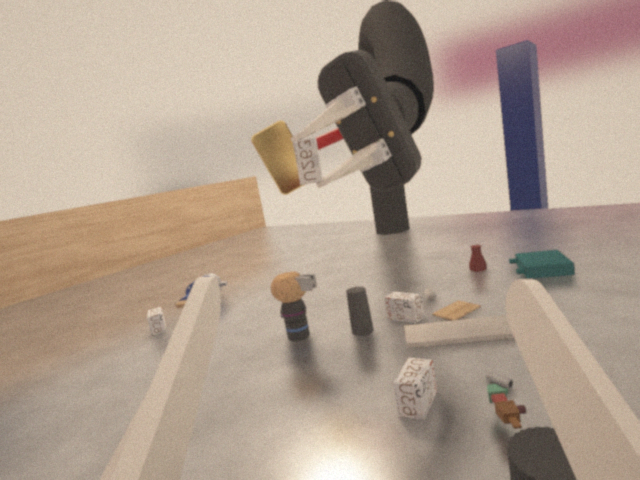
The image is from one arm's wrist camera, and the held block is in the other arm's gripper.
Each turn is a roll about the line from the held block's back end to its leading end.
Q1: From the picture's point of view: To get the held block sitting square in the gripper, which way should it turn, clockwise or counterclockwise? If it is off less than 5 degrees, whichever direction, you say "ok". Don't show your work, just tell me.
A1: counterclockwise

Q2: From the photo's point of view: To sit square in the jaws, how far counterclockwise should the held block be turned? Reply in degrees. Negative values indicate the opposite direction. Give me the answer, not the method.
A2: 19

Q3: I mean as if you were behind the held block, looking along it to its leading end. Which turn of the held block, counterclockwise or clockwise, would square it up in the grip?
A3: clockwise

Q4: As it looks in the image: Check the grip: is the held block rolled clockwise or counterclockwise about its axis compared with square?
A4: clockwise
